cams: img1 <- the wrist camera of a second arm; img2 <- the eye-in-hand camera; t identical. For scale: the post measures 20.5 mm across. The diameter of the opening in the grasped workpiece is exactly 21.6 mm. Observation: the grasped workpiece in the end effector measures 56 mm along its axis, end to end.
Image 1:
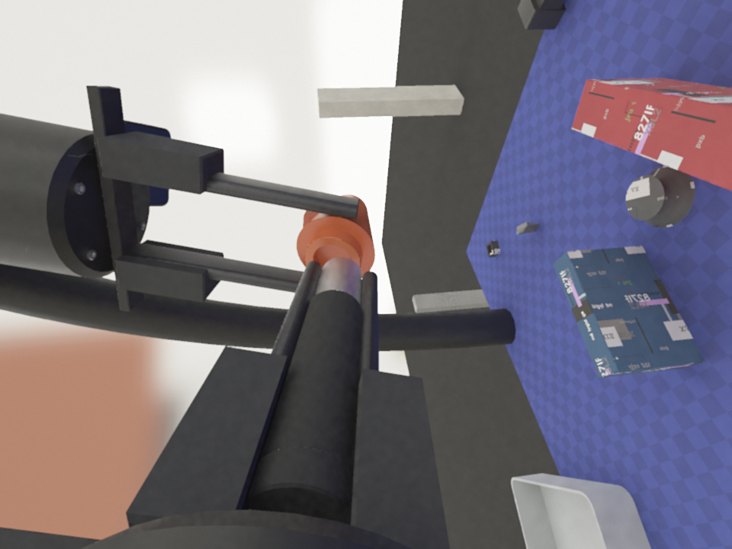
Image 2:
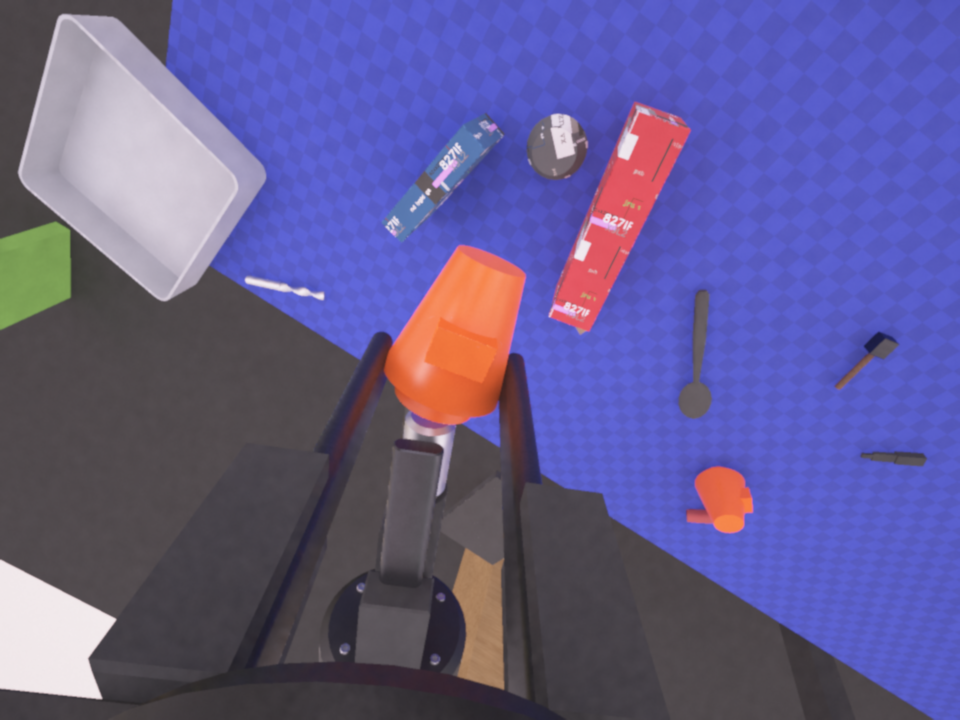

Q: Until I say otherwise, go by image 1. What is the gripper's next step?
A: Tilt the grasped workpiece's back end 3° left and 13° farther from the camera, pivoting on its leading end. Shift the grasped workpiece 6.3 mm right. Then guide it straight on.
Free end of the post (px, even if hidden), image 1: (342, 273)
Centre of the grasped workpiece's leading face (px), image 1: (332, 261)
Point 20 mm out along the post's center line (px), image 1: (345, 257)
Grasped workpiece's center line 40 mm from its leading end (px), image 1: (345, 223)
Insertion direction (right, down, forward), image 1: [-0.02, 0.45, -0.89]
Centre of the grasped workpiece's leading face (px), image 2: (433, 399)
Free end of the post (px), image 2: (431, 416)
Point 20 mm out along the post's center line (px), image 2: (438, 373)
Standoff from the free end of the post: 12.1 mm
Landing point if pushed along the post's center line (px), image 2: (429, 425)
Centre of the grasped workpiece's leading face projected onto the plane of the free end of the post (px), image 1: (329, 271)
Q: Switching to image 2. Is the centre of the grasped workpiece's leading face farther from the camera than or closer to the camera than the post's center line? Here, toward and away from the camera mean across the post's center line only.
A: Closer
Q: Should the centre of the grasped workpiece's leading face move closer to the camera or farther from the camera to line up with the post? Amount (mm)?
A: Farther, 6.3 mm
